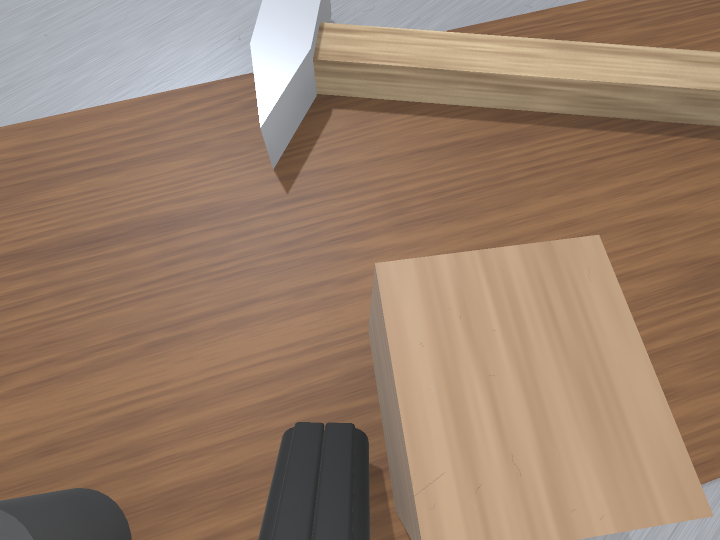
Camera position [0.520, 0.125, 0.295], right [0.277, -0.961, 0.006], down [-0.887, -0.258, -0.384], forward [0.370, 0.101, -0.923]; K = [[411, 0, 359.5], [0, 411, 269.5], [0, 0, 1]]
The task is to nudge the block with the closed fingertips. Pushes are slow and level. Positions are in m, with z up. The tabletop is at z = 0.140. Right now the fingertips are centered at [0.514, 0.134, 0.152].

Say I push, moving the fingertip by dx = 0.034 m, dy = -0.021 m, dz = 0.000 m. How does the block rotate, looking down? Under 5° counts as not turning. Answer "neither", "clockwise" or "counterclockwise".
clockwise
